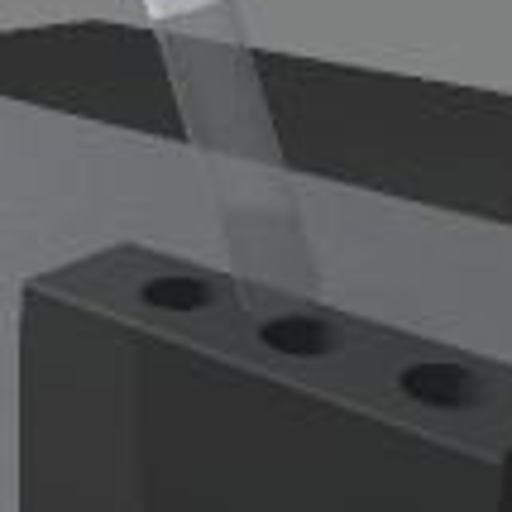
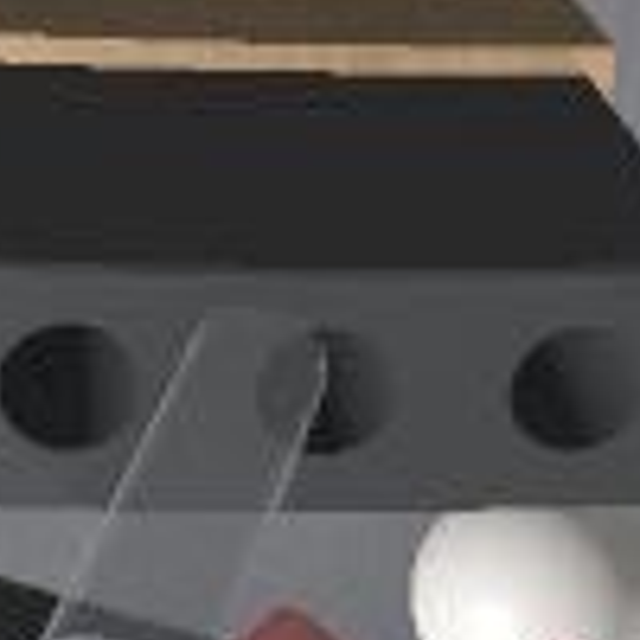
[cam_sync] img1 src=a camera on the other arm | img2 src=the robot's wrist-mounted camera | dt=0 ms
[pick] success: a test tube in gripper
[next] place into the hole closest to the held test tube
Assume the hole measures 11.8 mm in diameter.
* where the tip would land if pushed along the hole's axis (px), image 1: [283, 313]
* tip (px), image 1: [284, 301]
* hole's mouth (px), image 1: [303, 335]
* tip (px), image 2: [260, 358]
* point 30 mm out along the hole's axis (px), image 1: [316, 117]
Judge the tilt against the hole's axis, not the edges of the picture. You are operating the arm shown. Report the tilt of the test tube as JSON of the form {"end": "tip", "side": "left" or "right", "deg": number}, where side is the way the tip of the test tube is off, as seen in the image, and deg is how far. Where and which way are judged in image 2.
{"end": "tip", "side": "right", "deg": 20}
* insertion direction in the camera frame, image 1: [-0.05, 0.98, 0.20]
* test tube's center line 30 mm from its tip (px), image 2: [161, 584]
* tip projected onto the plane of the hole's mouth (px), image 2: [258, 348]
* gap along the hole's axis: 2 mm
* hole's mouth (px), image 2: [327, 392]
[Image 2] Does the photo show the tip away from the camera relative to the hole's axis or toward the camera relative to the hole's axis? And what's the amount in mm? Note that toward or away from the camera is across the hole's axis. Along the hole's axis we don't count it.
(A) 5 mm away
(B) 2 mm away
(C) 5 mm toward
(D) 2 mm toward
C
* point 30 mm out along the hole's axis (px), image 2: [378, 577]
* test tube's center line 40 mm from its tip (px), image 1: [198, 28]
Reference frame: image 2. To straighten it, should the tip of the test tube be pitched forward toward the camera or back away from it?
The tip should be pitched back away from the camera.
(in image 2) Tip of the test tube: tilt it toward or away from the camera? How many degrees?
Away, 4°
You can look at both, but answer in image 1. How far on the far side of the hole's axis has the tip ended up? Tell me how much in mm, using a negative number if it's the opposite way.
+7
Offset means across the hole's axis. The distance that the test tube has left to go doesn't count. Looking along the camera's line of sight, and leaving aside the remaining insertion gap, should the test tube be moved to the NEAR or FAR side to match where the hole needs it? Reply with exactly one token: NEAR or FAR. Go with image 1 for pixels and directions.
NEAR
